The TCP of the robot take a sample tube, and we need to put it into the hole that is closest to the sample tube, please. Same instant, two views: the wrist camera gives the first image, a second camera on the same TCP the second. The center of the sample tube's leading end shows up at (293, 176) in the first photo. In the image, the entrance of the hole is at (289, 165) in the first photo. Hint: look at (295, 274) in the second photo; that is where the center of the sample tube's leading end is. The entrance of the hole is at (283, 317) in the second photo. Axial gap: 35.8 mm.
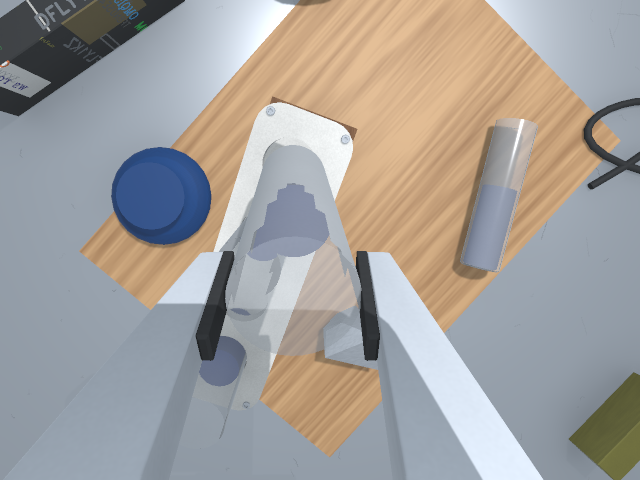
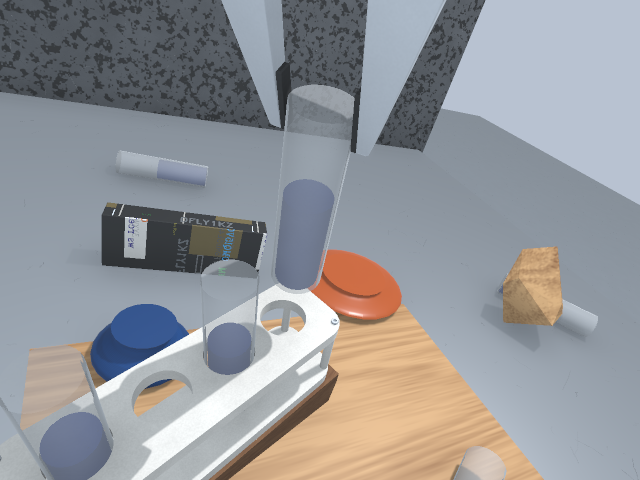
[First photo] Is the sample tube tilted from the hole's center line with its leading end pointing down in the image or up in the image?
Up
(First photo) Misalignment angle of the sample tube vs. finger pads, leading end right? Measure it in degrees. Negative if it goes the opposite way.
-4
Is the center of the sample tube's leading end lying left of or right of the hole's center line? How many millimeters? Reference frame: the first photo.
Right, 4.2 mm
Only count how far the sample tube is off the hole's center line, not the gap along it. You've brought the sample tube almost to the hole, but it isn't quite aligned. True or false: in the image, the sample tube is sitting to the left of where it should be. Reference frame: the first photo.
False
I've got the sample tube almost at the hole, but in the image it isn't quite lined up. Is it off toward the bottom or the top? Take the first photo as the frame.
bottom
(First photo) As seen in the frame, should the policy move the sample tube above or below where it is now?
Above
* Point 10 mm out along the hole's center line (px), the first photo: (287, 167)
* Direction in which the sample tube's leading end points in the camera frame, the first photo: [-0.06, -0.37, 0.93]
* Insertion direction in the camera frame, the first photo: [0.00, -0.25, 0.97]
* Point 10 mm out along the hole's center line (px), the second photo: (284, 304)
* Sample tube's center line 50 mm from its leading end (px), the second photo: (308, 199)
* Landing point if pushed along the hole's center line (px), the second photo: (288, 322)
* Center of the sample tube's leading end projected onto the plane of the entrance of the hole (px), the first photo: (298, 168)
